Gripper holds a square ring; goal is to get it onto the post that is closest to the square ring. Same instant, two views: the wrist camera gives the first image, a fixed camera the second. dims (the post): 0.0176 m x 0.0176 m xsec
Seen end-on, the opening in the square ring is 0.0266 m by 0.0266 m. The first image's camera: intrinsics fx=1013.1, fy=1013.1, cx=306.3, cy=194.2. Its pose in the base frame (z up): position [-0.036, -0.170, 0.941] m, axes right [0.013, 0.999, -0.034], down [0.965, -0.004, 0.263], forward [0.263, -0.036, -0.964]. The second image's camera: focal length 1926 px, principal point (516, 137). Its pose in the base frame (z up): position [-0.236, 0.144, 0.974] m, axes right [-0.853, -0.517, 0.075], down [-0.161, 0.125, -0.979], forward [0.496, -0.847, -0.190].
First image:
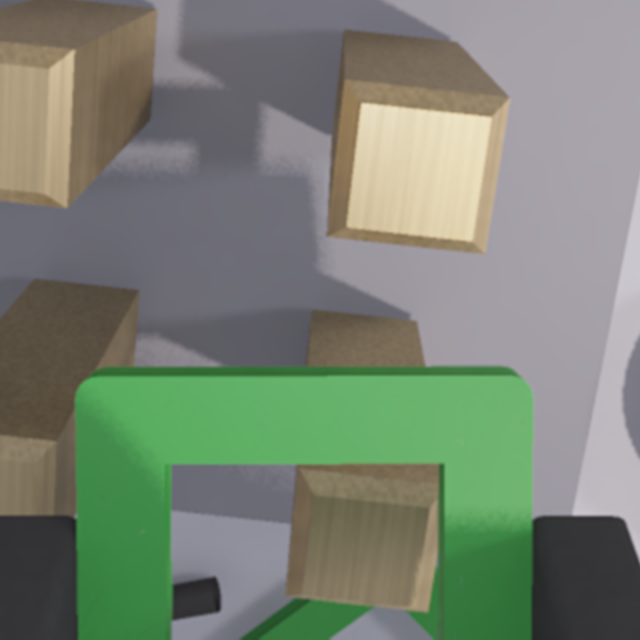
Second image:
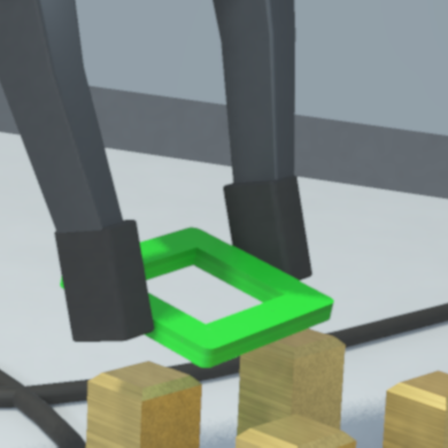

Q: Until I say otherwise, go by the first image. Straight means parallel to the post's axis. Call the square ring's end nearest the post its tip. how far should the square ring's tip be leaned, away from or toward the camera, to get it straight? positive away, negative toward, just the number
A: -12.3°
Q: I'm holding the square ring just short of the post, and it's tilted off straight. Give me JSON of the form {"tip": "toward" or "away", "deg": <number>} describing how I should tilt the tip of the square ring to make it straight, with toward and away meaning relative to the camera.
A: {"tip": "toward", "deg": 12.3}
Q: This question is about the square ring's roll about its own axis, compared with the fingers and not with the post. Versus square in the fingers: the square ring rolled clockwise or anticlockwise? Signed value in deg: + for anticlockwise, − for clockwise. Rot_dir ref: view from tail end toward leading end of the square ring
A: 0.0
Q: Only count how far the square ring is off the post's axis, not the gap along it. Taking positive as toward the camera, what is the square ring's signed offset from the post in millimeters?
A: +8.2 mm
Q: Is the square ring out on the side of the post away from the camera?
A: No
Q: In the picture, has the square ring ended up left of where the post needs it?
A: Yes
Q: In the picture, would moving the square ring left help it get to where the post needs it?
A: No
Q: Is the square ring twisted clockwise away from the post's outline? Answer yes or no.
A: No
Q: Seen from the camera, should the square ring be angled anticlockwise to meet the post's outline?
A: No
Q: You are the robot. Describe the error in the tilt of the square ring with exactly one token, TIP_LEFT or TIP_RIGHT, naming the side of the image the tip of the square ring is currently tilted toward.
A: TIP_LEFT
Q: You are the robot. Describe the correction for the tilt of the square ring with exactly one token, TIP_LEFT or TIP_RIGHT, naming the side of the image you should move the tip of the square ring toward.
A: TIP_RIGHT
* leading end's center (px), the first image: (304, 579)
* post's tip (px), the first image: (365, 551)
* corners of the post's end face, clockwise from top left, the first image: (314, 494), (430, 507), (414, 607), (302, 594)
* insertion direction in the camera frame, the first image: [0.03, -0.26, 0.96]
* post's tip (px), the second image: (145, 374)
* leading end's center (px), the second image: (197, 302)
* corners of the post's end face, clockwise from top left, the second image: (101, 372), (148, 360), (189, 375), (142, 388)
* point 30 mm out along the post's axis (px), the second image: (151, 242)
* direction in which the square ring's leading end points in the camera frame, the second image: [-0.23, 0.92, 0.33]
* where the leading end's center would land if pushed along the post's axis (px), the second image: (194, 375)
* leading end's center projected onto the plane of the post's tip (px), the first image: (309, 489)
